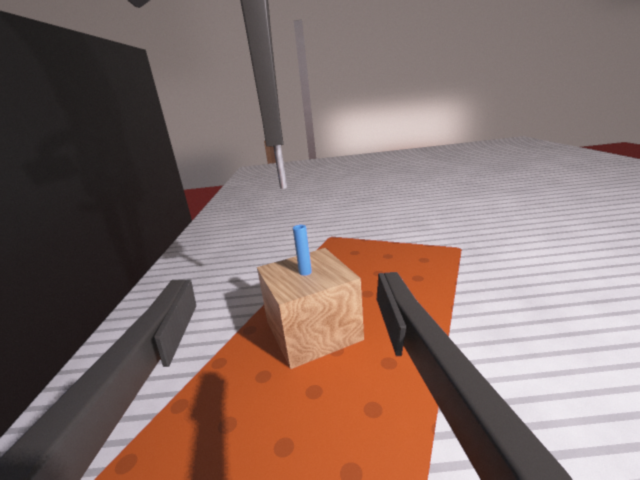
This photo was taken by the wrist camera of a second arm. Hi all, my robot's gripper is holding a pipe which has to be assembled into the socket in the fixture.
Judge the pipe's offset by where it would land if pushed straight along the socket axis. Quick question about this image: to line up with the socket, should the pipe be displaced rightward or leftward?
It should be displaced rightward.

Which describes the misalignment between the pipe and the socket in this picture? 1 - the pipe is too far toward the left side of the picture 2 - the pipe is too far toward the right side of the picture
1

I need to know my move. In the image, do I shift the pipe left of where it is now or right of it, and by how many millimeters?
Right of it, 9.2 mm

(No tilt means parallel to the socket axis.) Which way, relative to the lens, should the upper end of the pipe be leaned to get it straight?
Away from the lens
